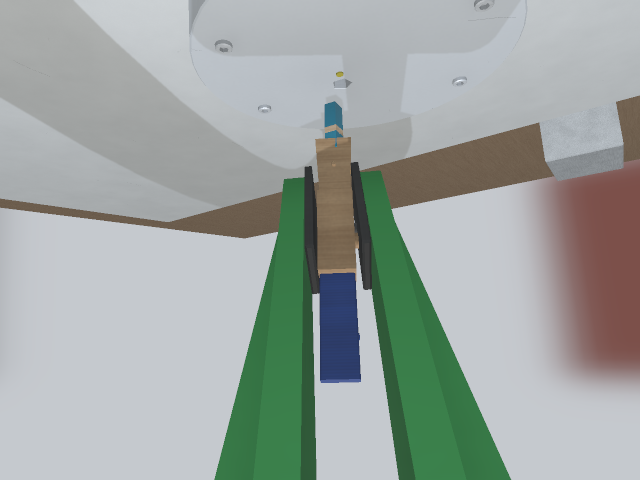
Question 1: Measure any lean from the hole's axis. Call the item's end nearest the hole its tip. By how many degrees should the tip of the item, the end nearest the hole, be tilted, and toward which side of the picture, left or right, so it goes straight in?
2° to the left

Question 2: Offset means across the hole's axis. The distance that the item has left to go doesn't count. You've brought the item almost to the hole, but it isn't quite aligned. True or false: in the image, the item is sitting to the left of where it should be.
True

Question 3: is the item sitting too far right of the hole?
no

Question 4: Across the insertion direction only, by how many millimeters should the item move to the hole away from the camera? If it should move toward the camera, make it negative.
-1 mm

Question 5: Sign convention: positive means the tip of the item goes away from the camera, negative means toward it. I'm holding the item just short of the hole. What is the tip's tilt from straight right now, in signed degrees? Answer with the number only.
21

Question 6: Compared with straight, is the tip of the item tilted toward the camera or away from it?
The tip is tilted 21° away from the camera.
